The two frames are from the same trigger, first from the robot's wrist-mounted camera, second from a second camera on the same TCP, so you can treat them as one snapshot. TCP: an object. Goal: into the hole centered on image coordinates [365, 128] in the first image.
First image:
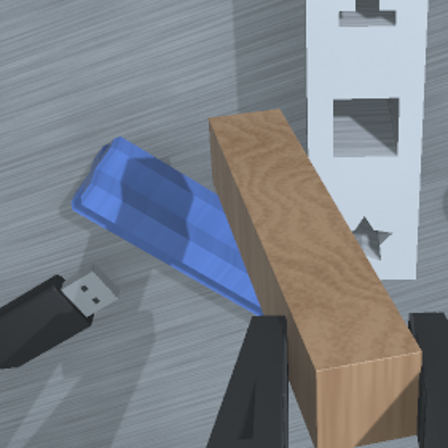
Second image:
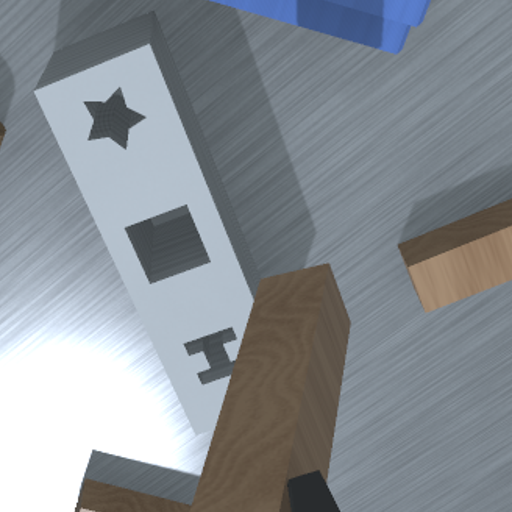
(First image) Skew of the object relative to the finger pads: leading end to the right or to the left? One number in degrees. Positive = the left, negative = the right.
14
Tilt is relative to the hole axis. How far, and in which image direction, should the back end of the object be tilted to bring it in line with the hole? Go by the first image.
14° to the left
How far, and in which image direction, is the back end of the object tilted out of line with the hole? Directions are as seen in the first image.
14° to the right
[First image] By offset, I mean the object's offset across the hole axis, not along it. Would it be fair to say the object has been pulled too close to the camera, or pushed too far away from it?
pulled
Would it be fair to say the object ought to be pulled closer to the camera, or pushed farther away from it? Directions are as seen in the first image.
pushed
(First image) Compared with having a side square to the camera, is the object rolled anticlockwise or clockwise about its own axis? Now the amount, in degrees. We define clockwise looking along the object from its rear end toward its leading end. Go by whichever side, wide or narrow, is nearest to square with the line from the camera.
Clockwise, 20°
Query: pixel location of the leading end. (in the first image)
[245, 145]
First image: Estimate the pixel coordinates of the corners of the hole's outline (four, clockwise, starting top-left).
[332, 99], [399, 97], [397, 156], [332, 157]
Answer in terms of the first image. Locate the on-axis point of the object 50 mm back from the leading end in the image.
[310, 280]
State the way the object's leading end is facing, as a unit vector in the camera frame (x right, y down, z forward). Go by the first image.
[-0.24, -0.44, 0.87]
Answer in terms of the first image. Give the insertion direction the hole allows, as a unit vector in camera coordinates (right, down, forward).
[0.00, -0.47, 0.88]
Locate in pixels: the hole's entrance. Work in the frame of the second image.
[167, 245]
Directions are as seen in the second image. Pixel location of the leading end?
[305, 300]
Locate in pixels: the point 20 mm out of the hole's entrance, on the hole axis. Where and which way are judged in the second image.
[166, 282]
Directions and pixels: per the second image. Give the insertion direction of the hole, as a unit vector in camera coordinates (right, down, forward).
[0.00, -0.47, 0.88]
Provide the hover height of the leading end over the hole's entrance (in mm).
28 mm
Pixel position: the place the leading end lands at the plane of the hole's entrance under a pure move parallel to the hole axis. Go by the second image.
[292, 246]
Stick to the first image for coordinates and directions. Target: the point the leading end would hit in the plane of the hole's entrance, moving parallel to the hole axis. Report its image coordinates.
[250, 88]
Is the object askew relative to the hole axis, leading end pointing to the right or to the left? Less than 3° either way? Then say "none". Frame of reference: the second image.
Right
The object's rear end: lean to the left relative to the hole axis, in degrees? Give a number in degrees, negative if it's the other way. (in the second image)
13
